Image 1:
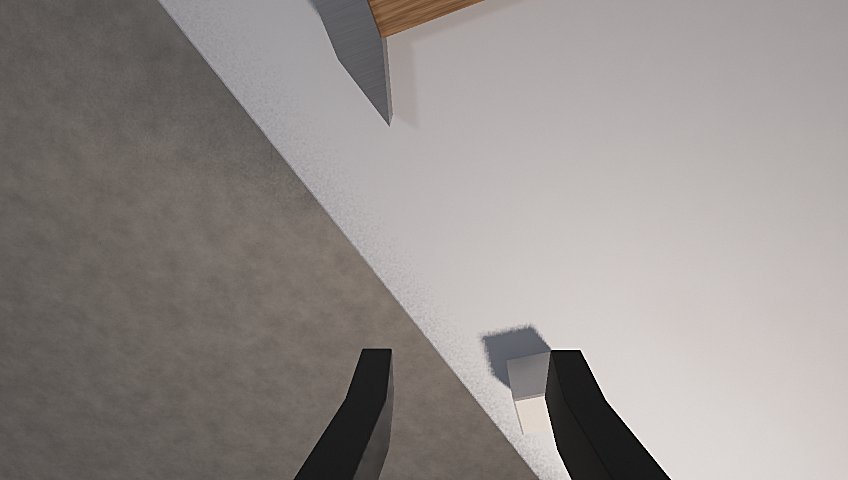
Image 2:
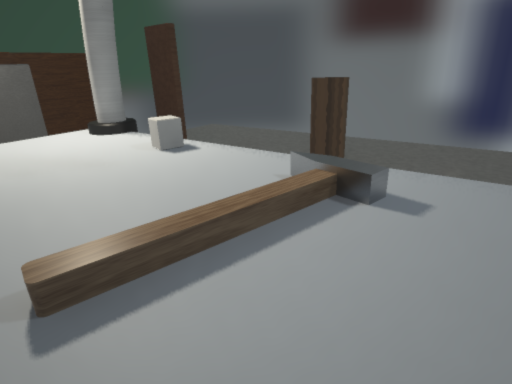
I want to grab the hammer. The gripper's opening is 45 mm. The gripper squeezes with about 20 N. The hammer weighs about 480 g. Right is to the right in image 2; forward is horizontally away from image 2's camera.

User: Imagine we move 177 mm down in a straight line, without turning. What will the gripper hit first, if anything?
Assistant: Nothing
